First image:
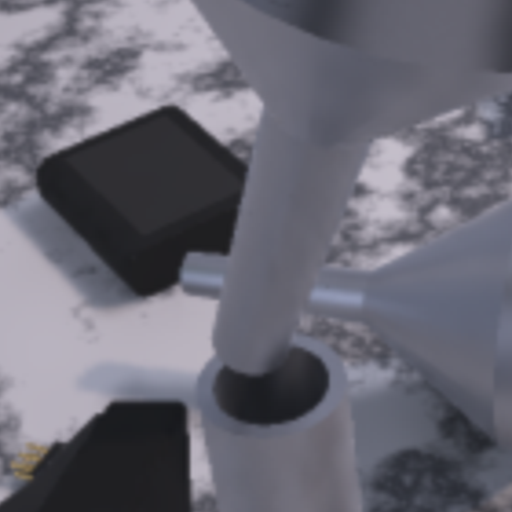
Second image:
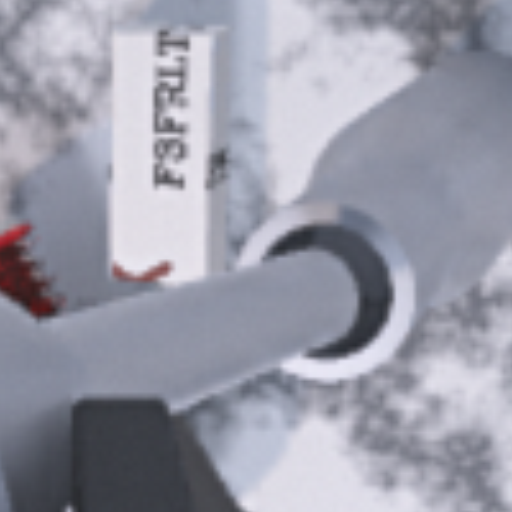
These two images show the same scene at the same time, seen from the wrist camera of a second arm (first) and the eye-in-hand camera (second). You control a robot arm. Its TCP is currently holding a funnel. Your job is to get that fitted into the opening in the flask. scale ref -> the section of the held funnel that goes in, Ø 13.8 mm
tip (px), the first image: [250, 342]
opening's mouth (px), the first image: [271, 383]
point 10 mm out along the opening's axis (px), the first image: [263, 332]
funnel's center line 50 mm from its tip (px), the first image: [326, 95]
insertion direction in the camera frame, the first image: [0.05, 0.72, 0.69]
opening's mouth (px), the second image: [322, 292]
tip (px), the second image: [317, 295]
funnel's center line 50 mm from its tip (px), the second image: [30, 398]
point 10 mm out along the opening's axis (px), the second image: [304, 311]
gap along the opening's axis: 9 mm
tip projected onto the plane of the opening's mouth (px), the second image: [333, 279]
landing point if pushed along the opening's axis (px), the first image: [257, 387]

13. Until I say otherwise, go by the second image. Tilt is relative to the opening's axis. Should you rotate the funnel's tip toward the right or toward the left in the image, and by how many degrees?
Toward the left, 21°

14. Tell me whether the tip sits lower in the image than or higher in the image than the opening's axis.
higher

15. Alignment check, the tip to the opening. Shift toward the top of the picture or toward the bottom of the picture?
down

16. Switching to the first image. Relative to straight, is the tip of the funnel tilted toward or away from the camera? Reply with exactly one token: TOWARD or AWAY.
AWAY

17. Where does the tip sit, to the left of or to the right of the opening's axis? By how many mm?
left, 2 mm

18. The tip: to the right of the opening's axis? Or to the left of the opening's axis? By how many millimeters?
left, 2 mm
